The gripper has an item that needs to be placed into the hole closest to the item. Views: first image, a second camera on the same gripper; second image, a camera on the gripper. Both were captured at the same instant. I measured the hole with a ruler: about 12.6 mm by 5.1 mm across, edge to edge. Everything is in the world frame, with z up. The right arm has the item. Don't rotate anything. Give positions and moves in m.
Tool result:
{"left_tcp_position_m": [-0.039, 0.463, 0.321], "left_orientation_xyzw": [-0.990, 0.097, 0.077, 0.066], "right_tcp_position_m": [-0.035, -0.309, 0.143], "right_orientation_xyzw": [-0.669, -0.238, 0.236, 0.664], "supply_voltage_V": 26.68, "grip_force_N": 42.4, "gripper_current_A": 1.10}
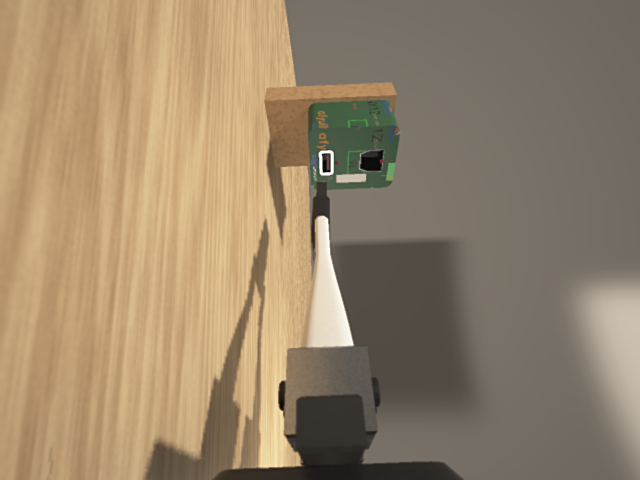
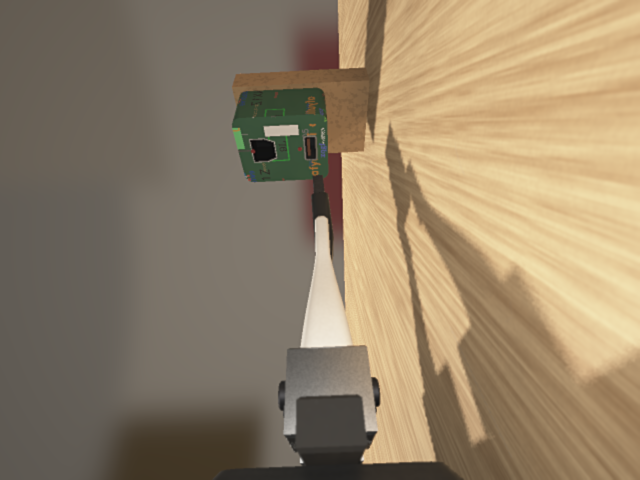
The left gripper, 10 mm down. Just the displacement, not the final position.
[0.000, 0.000, -0.010]
